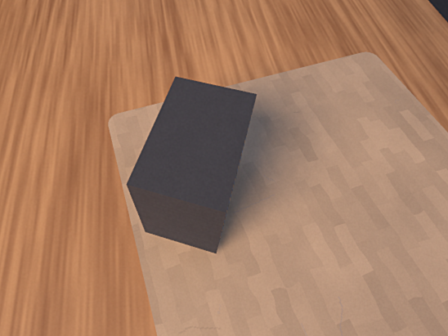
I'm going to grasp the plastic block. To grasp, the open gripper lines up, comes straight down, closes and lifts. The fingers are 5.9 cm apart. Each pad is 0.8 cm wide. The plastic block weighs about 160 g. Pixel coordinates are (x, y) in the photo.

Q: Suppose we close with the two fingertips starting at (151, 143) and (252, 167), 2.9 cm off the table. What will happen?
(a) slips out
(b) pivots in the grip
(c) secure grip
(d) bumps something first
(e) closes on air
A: c
